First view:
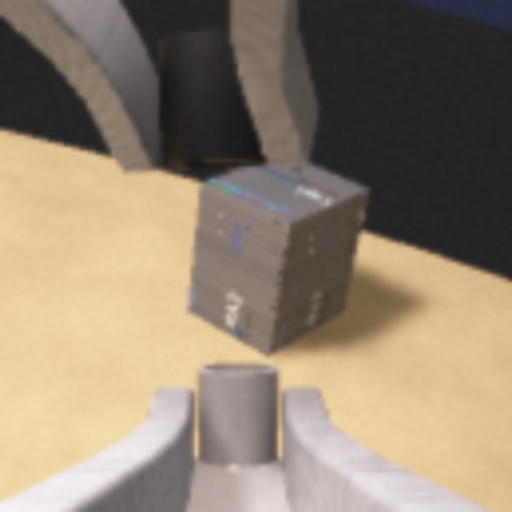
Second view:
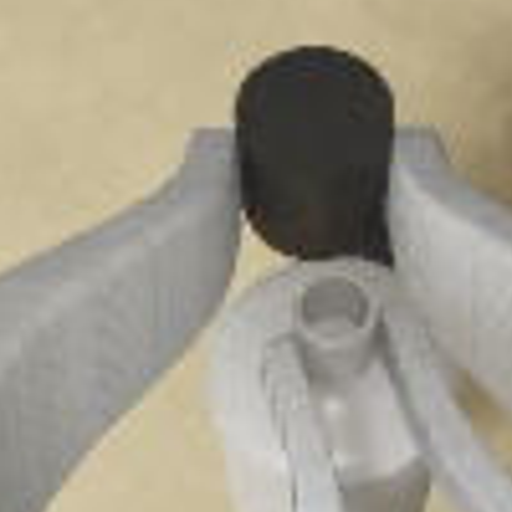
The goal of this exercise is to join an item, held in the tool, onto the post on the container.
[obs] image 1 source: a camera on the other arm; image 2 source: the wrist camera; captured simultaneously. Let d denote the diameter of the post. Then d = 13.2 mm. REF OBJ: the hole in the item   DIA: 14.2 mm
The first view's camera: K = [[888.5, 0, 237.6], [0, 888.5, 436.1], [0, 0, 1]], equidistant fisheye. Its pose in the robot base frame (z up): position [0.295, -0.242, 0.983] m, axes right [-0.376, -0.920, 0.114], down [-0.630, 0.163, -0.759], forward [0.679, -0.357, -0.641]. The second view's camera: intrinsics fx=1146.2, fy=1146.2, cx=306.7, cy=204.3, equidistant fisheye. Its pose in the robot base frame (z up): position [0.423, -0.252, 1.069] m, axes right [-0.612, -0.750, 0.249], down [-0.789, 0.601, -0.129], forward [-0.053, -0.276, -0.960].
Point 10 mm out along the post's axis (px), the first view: (238, 304)
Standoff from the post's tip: 32.3 mm
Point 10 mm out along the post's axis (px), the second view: (335, 276)
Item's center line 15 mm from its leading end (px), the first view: (217, 72)
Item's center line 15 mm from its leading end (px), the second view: (314, 133)

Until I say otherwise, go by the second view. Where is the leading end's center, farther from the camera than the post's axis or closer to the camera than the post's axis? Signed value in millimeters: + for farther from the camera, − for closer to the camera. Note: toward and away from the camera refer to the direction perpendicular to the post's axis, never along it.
-1.3

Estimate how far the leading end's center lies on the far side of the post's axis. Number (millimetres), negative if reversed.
-1.3
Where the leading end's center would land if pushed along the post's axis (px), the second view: (316, 315)
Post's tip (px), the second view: (334, 307)
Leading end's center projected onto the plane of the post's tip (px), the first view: (218, 367)
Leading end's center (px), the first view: (218, 165)
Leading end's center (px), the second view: (315, 199)
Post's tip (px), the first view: (238, 367)

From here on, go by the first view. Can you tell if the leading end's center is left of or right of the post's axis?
Left

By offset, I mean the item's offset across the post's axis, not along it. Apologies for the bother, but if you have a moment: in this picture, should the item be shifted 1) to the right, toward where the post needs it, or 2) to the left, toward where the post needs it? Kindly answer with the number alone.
1
